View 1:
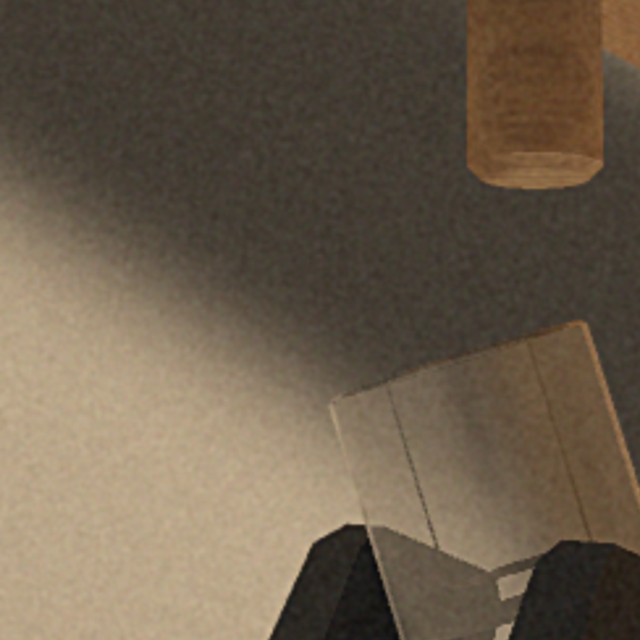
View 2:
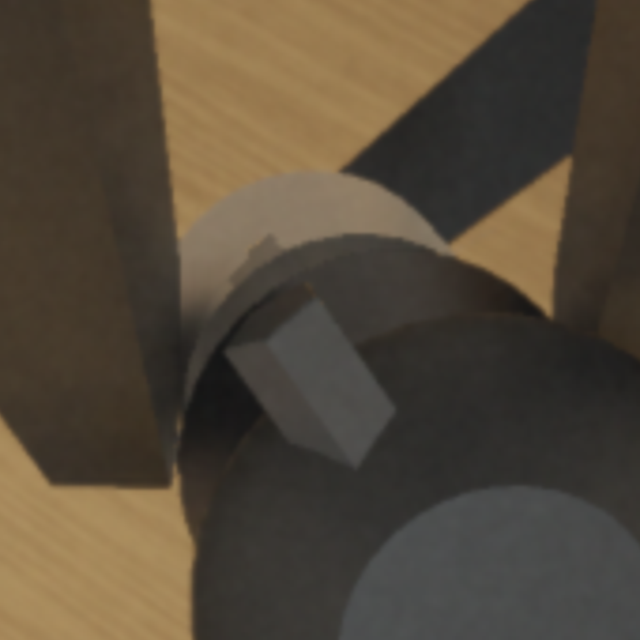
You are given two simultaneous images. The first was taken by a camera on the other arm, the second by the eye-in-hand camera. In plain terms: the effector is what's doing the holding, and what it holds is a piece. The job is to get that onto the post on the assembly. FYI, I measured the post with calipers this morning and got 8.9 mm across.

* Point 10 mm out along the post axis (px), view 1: [536, 331]
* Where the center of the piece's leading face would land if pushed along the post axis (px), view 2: [299, 337]
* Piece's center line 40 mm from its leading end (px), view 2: [452, 565]
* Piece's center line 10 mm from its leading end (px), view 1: [504, 513]
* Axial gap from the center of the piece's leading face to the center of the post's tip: 12.2 mm
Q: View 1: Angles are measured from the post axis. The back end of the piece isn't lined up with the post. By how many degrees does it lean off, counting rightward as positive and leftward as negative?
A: +17°
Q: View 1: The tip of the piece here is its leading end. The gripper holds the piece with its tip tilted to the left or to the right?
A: The tip is tilted to the left.
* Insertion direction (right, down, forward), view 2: [-0.02, -0.14, 0.99]
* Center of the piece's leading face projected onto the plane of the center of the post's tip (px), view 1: [457, 168]
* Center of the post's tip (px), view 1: [535, 178]
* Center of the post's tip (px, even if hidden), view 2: [299, 444]
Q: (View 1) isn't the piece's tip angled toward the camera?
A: yes
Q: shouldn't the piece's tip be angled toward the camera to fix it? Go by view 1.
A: no
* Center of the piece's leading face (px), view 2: [306, 328]
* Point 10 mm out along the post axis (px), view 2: [305, 443]
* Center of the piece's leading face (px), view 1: [456, 360]
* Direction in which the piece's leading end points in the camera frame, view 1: [-0.30, -0.95, 0.07]
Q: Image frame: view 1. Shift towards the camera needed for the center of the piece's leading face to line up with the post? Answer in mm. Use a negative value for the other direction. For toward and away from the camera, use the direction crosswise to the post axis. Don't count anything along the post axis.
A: -3.5
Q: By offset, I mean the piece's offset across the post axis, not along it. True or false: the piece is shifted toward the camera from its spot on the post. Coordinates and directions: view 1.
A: True
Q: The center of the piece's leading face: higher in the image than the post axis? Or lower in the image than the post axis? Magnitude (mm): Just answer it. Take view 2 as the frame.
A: Higher, 6.1 mm
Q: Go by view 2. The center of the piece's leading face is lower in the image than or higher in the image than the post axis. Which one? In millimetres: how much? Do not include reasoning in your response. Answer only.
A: Higher, 6.1 mm
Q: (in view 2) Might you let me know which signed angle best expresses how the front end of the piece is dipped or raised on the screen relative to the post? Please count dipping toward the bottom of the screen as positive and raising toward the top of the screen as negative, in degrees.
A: -16°
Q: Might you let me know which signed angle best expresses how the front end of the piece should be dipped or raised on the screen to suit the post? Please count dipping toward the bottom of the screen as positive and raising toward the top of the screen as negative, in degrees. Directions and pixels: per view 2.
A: +16°
